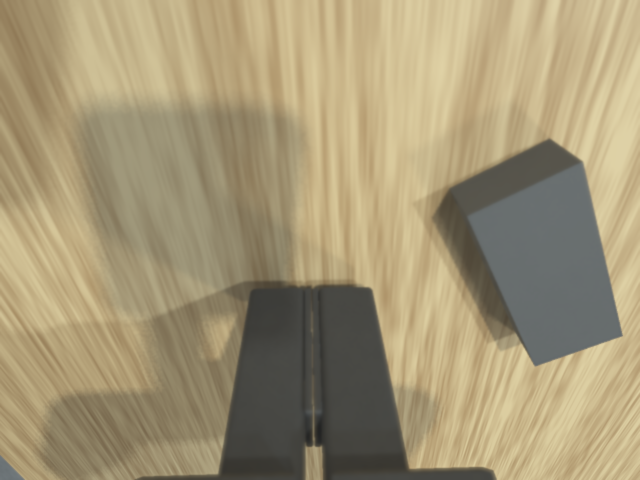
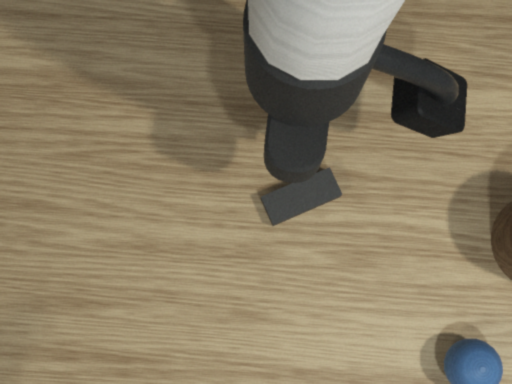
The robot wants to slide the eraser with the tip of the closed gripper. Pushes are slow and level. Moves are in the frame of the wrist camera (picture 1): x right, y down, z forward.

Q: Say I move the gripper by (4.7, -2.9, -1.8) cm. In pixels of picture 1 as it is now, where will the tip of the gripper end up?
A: (541, 178)

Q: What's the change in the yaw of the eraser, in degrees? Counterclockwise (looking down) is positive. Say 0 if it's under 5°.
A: -50
